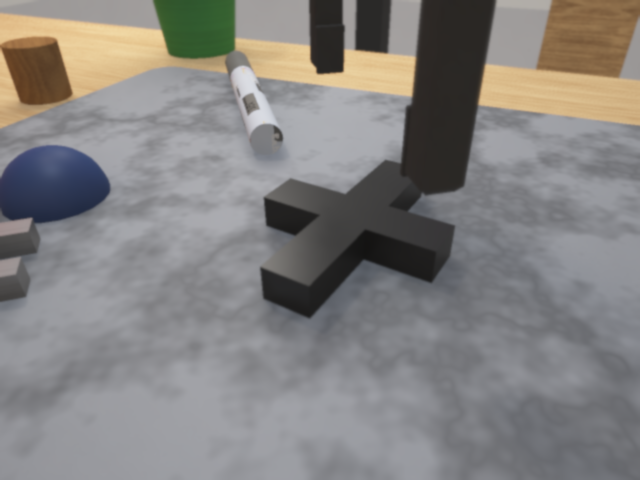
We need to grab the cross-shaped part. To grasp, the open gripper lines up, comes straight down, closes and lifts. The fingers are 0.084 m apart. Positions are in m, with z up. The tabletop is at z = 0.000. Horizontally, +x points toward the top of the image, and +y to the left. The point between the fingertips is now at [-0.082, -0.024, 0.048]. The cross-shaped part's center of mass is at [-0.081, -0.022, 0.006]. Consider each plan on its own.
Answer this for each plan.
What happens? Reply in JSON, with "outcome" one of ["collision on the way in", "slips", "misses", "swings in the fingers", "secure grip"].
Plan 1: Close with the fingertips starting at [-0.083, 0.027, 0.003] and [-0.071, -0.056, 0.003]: {"outcome": "secure grip"}
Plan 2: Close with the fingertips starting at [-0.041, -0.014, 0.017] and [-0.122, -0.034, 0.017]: {"outcome": "misses"}
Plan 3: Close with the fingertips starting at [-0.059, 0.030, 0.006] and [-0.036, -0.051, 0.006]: {"outcome": "slips"}
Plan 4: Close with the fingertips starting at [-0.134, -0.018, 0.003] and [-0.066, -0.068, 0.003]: {"outcome": "secure grip"}
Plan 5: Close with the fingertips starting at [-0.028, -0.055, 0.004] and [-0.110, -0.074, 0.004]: {"outcome": "misses"}
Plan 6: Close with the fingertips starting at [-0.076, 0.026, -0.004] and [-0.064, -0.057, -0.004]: {"outcome": "collision on the way in"}
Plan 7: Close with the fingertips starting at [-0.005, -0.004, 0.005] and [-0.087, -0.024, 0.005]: {"outcome": "collision on the way in"}
